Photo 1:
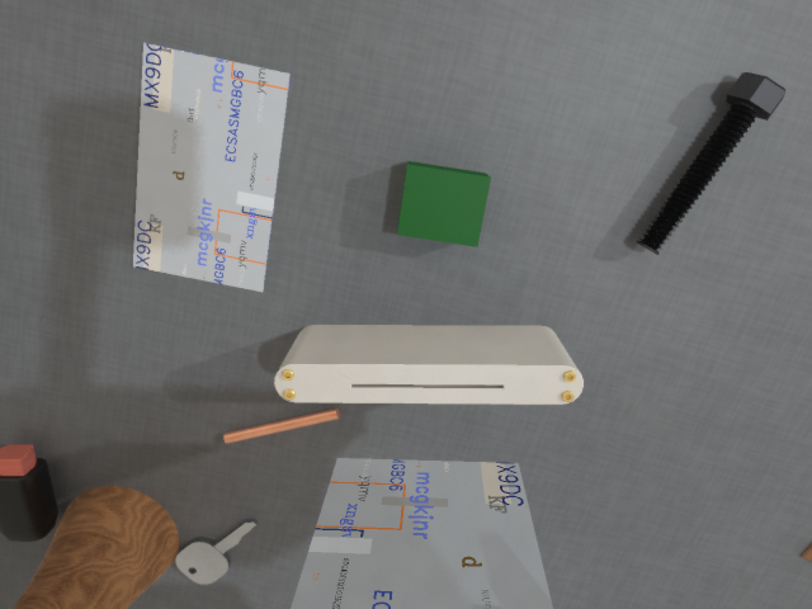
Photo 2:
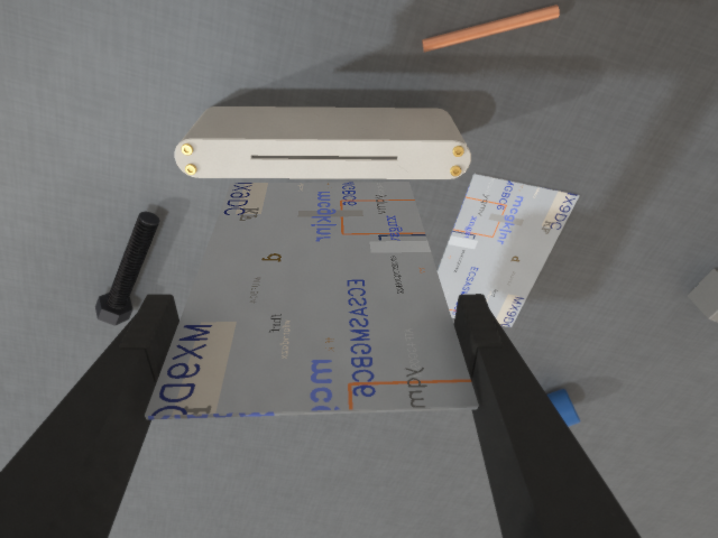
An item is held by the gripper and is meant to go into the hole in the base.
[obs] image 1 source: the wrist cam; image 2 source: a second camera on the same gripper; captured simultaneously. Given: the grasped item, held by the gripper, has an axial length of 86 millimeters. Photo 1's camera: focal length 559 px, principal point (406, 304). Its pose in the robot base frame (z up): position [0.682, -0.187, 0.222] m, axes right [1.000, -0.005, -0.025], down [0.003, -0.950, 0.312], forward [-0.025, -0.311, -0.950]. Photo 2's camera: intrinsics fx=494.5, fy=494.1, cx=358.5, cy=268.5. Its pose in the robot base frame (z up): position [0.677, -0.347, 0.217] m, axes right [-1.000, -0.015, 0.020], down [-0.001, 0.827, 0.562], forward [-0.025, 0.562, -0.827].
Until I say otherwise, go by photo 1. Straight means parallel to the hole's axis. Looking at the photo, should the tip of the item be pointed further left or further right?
It should be pointed further left.
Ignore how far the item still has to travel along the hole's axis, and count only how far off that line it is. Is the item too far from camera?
Yes
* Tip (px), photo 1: (427, 461)
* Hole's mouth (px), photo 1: (426, 386)
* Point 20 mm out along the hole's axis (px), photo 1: (427, 414)
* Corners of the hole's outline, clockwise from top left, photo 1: (354, 384), (500, 385), (500, 388), (354, 387)
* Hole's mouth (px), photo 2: (324, 157)
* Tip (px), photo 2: (320, 183)
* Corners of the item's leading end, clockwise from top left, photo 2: (235, 182), (404, 181), (404, 184), (235, 185)
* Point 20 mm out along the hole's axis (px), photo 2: (322, 180)
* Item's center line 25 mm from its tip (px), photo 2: (319, 224)
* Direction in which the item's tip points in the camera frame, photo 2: [-0.05, -0.58, 0.82]
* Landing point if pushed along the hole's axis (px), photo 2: (325, 141)
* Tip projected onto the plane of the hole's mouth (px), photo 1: (425, 402)
